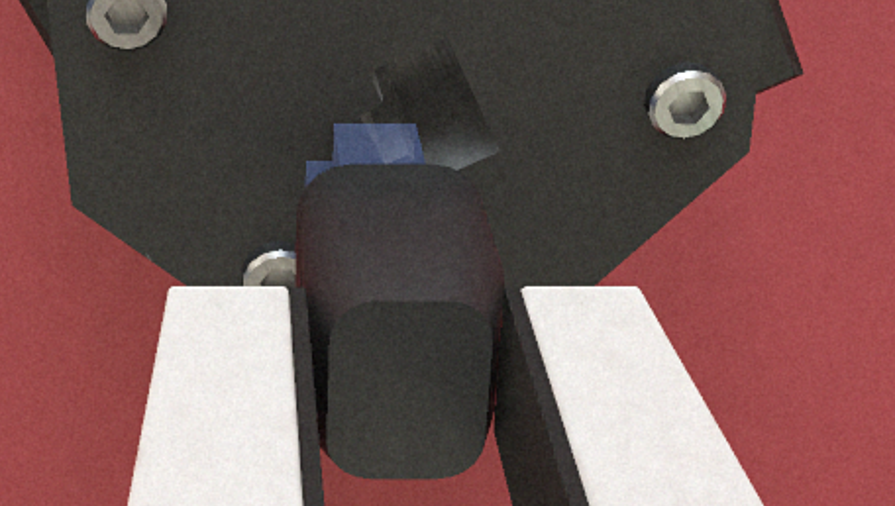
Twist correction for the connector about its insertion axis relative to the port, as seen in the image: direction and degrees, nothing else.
counterclockwise 26°
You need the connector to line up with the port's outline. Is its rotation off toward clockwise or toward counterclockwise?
It's off toward clockwise.
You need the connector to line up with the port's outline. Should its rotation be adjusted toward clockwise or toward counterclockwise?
It should be adjusted toward counterclockwise.
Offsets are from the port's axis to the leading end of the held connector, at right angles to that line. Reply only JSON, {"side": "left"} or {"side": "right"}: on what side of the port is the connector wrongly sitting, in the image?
{"side": "left"}
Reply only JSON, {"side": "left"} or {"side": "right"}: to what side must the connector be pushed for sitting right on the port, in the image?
{"side": "right"}
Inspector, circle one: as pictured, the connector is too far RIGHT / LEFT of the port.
Left
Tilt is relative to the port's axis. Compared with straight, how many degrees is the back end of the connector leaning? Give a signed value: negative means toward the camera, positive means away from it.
-7°
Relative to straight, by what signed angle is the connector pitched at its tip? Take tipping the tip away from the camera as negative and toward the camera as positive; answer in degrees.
-7°
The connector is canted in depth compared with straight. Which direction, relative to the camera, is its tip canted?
Away from the camera
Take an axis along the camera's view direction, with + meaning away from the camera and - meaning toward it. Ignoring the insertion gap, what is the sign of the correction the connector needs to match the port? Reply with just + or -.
-
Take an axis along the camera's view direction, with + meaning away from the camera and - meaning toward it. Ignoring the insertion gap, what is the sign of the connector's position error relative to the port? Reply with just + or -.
+
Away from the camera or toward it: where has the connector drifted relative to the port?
Away from it
